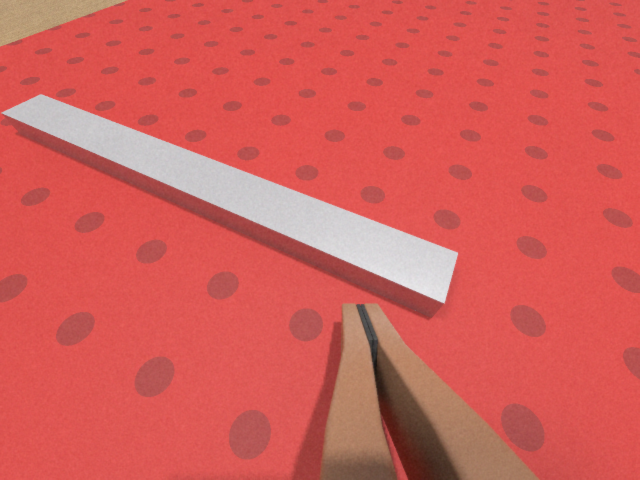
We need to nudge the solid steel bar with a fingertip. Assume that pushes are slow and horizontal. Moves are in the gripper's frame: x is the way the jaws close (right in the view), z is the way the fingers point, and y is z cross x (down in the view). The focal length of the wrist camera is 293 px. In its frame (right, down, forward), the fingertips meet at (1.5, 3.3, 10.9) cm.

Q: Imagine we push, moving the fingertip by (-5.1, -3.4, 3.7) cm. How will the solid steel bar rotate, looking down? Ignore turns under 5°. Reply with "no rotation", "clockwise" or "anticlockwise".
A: no rotation

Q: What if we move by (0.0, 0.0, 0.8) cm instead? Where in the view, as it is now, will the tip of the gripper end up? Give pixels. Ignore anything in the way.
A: (356, 318)

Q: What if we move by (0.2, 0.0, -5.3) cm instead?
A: (413, 465)

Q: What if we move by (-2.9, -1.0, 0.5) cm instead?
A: (282, 299)
